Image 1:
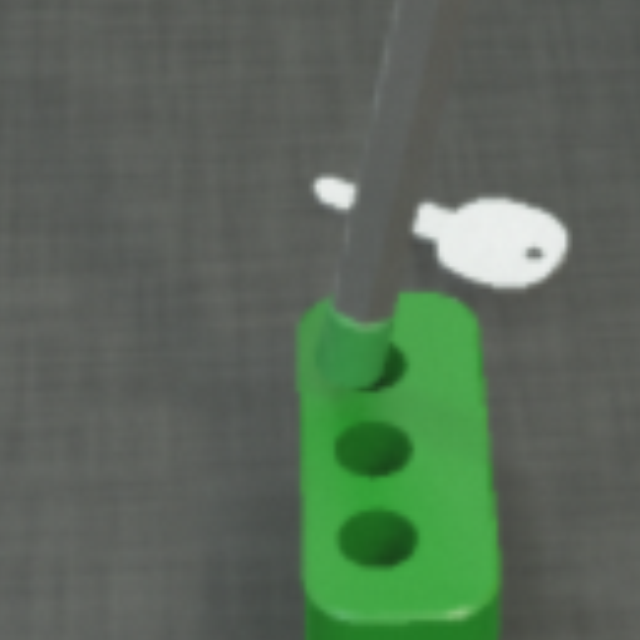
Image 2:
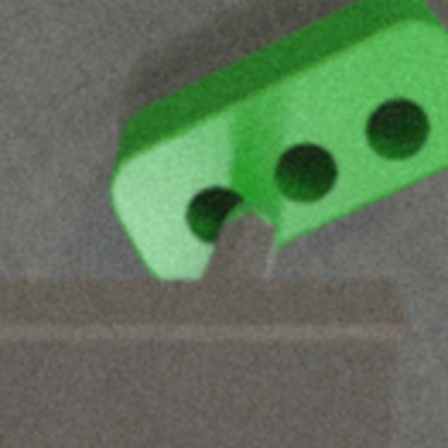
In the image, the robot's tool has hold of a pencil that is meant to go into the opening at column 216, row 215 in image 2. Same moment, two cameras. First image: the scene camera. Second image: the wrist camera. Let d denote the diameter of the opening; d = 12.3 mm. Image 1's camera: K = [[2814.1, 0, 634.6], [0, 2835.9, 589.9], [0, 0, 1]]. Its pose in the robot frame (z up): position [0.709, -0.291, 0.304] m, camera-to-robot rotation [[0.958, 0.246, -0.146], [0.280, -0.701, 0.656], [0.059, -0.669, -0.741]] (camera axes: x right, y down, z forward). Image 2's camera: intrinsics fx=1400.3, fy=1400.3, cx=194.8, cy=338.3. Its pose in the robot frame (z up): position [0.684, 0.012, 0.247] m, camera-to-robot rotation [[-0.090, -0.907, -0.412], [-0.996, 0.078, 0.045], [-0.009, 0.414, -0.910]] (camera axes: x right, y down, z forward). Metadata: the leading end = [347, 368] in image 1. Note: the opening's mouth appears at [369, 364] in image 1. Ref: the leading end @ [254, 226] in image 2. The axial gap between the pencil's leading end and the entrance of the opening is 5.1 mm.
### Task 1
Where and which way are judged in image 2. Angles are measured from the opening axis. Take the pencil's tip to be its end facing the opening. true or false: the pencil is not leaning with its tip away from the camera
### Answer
false
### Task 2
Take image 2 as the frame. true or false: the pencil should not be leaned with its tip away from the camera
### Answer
true
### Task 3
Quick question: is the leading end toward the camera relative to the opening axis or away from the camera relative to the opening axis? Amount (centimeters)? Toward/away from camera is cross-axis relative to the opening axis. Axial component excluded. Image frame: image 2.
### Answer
away, 0.08 cm
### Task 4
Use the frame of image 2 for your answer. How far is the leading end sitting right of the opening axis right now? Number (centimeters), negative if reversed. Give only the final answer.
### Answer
0.71
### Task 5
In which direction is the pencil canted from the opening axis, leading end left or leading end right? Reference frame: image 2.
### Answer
right
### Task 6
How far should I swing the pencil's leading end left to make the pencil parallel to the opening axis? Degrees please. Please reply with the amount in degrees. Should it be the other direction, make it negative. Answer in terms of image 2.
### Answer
5
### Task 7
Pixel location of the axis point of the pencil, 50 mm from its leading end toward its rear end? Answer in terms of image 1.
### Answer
[405, 116]
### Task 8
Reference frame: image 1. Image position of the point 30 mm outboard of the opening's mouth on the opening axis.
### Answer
[367, 220]
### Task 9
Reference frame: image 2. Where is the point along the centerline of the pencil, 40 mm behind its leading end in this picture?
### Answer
[238, 272]
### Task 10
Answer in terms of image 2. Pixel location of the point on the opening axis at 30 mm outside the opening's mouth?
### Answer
[217, 273]
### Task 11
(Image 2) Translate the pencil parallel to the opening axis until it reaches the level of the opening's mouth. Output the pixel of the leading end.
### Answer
[253, 217]
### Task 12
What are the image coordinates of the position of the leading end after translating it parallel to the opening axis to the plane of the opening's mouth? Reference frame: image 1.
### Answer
[348, 392]
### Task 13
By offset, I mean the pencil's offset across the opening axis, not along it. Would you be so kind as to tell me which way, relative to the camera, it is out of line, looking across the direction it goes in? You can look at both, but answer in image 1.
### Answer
Toward the camera
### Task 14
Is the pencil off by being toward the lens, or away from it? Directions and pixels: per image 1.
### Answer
Toward the lens, 6.3 mm.
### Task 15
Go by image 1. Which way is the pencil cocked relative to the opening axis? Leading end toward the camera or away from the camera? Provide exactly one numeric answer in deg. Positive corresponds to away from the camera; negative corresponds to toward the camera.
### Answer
-1
